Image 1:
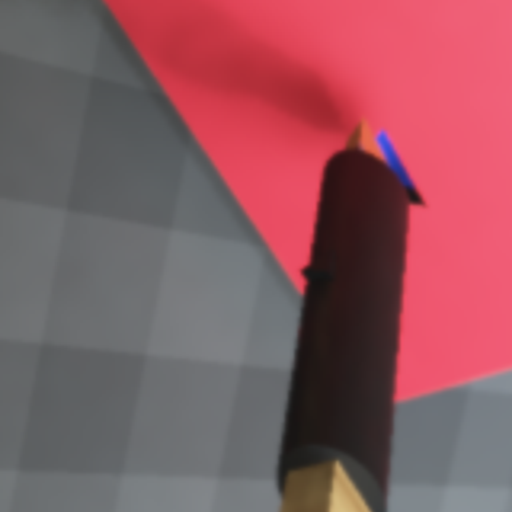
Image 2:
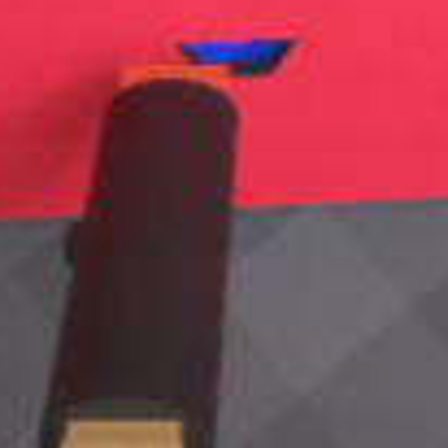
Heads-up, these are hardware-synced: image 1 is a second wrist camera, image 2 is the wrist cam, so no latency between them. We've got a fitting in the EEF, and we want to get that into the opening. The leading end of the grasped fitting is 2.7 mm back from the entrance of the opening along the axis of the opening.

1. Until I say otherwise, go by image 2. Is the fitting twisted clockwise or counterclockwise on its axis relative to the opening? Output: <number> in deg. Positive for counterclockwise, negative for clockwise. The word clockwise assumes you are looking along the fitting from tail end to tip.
0
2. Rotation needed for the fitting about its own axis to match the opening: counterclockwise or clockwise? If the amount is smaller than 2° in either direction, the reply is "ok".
ok
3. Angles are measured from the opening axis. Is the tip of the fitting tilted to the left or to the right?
The tip is tilted to the right.
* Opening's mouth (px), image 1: (389, 174)
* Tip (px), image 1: (370, 156)
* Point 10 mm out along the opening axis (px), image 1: (386, 259)
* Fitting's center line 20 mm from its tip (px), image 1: (351, 322)
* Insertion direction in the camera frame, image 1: [-0.02, -0.77, 0.63]
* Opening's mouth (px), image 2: (236, 59)
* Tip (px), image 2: (177, 76)
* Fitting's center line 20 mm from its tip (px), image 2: (153, 250)
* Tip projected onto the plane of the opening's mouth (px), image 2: (176, 57)
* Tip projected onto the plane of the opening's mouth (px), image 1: (371, 134)
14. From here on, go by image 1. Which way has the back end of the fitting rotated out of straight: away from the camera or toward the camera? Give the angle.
Toward the camera, 5°
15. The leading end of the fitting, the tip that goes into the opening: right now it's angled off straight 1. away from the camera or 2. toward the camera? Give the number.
1
